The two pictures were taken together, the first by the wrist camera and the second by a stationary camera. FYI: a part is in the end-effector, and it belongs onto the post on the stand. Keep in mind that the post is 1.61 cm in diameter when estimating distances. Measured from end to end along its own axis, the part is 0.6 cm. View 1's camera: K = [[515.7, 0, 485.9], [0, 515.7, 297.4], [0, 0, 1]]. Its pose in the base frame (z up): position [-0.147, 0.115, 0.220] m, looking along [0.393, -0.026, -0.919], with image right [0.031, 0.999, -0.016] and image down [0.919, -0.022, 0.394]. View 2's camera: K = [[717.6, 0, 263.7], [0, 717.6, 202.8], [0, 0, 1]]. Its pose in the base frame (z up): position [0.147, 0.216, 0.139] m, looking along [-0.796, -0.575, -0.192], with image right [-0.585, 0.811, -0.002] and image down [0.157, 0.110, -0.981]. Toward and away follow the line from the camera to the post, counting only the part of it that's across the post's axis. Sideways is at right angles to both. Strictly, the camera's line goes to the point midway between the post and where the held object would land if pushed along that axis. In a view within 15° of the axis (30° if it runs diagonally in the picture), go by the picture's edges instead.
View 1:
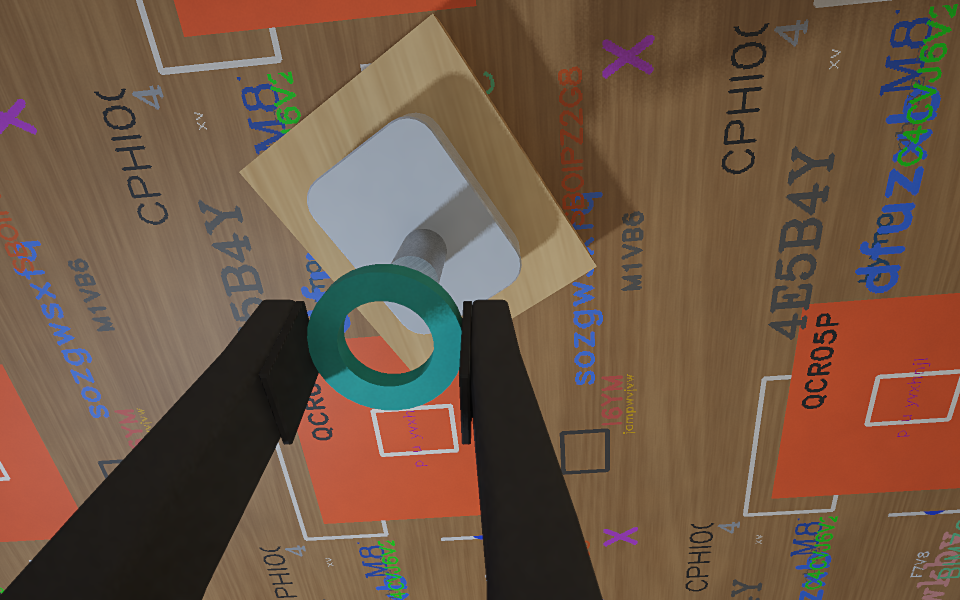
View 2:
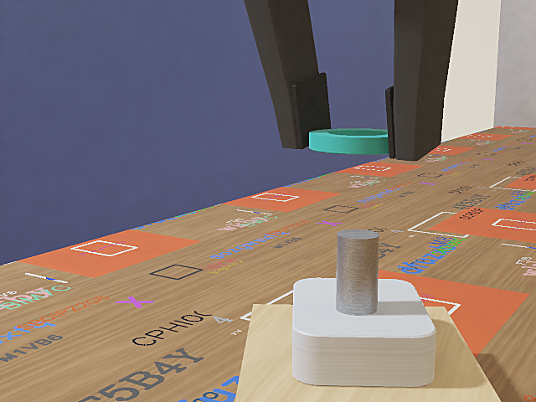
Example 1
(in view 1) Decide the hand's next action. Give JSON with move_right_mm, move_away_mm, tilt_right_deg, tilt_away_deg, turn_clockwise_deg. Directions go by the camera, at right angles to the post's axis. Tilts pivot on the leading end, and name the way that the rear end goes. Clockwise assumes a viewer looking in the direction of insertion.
{"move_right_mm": 0.0, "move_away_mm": -1.0, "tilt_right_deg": 0, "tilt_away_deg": 0, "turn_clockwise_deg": 0}
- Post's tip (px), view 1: [411, 281]
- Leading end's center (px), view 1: [390, 333]
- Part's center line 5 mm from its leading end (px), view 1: [386, 343]
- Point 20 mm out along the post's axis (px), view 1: [400, 308]
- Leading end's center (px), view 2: [357, 148]
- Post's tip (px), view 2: [358, 234]
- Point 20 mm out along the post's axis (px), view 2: [359, 182]
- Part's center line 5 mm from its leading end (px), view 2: [358, 135]
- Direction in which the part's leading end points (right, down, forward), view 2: [0.00, 0.98, 0.19]
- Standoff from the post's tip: 33.0 mm
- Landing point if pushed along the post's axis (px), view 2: [356, 234]
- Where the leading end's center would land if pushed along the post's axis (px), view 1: [410, 284]
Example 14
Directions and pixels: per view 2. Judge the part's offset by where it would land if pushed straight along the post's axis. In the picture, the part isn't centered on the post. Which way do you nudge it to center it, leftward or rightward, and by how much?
Rightward, 0.8 mm
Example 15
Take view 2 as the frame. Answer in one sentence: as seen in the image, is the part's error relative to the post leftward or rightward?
Its error is leftward.
